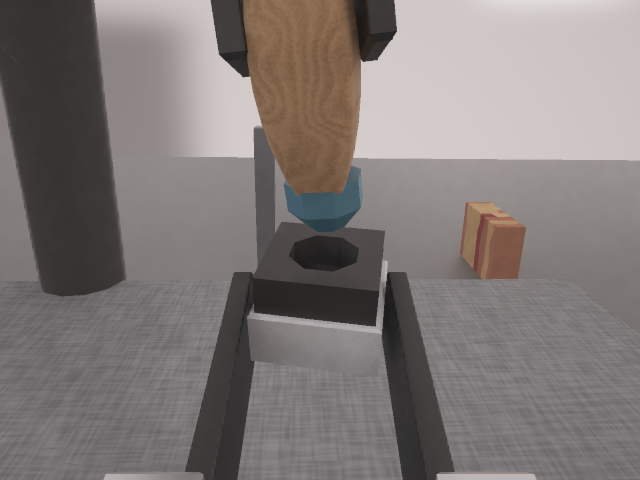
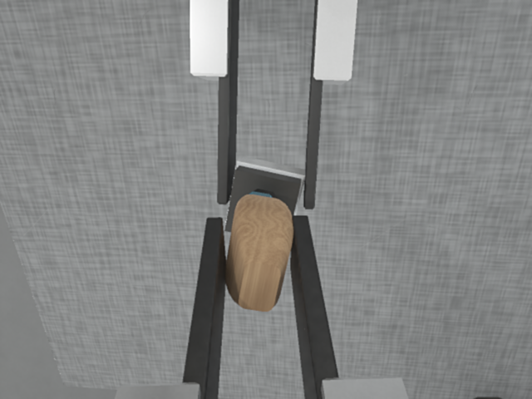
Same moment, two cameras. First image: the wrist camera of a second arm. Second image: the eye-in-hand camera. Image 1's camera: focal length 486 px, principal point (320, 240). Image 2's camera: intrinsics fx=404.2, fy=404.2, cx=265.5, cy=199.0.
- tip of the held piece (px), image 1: (328, 224)
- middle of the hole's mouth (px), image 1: (324, 252)
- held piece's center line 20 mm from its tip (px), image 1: (318, 139)
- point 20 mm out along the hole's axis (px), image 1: (325, 175)
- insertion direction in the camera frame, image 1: [-0.01, 0.87, 0.49]
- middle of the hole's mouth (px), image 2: (261, 208)
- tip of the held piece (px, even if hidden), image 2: (257, 207)
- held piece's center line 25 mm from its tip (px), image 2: (258, 231)
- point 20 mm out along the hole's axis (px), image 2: (255, 223)
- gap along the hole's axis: 9 mm
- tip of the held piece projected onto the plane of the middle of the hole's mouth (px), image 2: (260, 201)
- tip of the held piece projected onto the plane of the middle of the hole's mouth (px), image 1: (327, 258)

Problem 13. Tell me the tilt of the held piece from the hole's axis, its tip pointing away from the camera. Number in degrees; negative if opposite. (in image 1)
-1

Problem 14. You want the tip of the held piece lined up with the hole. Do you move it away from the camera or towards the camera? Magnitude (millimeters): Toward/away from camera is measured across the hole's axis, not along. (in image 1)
3 mm away

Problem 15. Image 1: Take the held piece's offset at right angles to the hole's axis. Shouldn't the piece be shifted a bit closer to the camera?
No

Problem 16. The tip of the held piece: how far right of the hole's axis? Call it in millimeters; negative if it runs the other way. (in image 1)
1

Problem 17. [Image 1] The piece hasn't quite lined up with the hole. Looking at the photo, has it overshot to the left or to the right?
It has overshot to the right.

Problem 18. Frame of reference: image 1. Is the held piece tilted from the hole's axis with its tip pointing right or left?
right

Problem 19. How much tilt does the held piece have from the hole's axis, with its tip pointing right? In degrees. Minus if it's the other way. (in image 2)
-7

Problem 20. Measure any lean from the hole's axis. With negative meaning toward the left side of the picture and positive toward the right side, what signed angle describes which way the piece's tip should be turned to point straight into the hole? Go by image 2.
+7°
